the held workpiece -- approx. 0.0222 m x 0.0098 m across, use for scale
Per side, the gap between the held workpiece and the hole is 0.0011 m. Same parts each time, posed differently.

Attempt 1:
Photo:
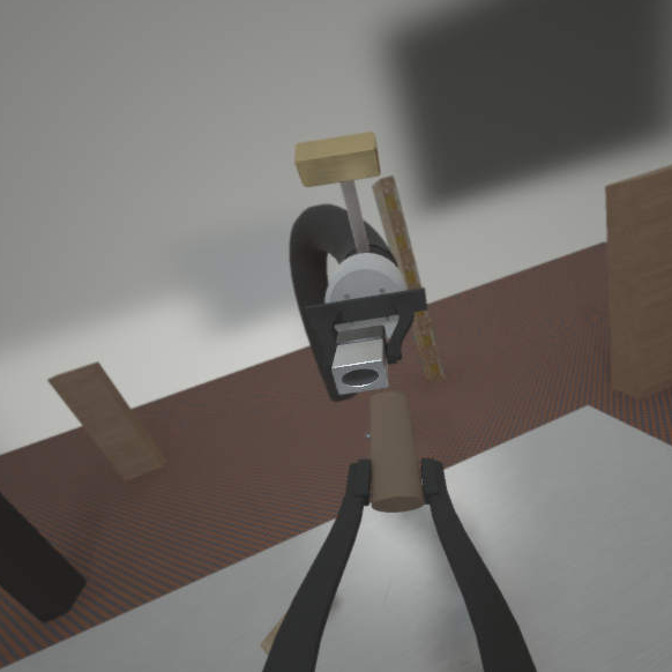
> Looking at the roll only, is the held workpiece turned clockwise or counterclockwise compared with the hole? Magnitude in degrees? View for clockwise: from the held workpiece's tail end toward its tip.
9° clockwise

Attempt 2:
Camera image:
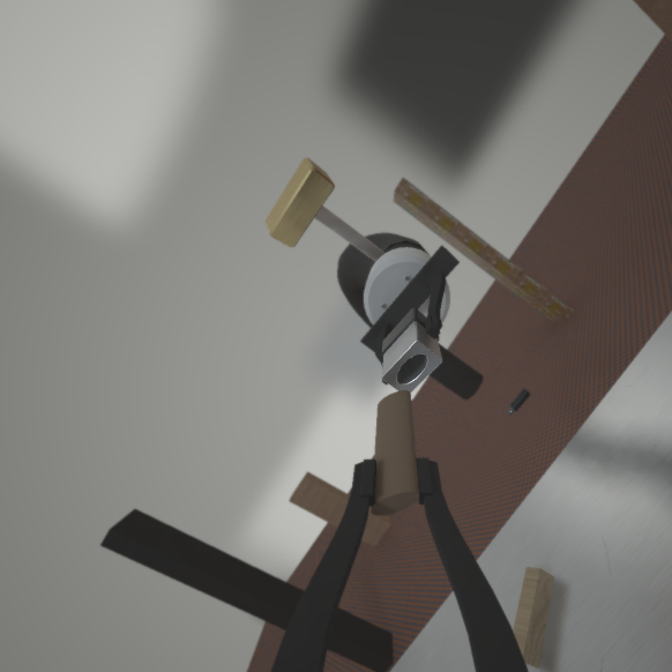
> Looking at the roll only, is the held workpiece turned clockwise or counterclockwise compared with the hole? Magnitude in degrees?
20° clockwise

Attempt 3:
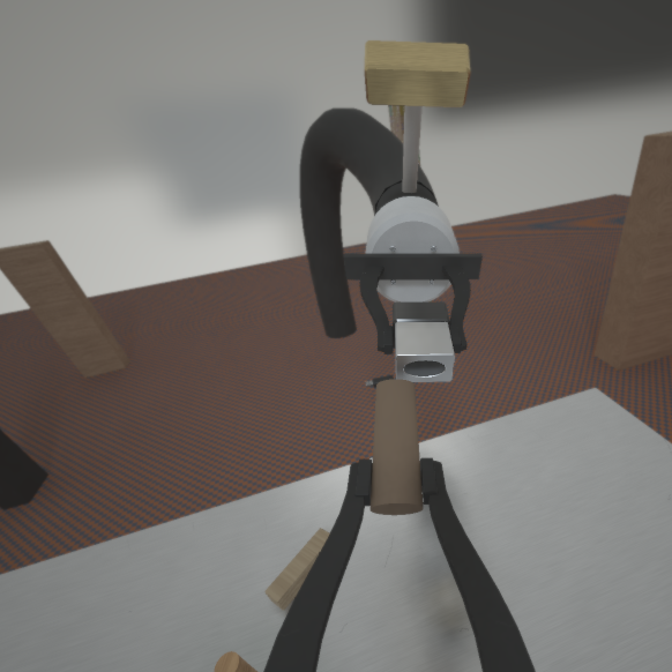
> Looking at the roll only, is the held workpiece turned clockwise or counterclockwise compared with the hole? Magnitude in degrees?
0°

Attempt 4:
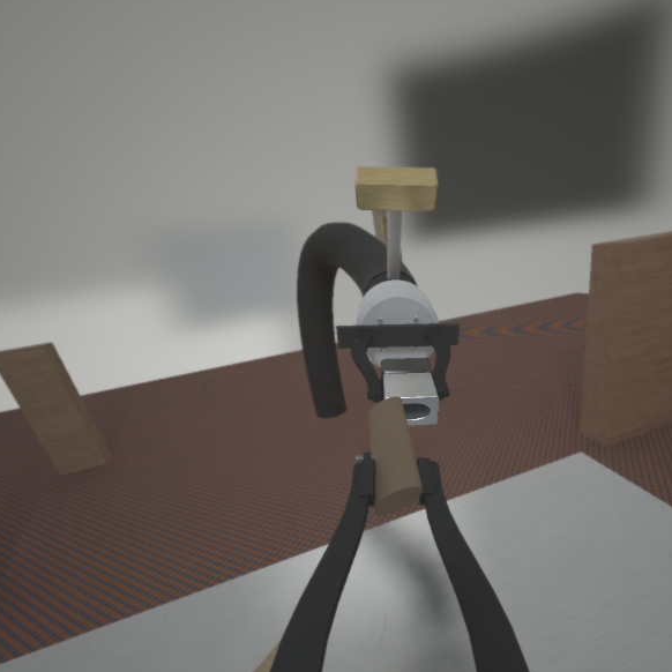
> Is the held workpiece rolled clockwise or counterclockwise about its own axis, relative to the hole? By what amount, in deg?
29° counterclockwise
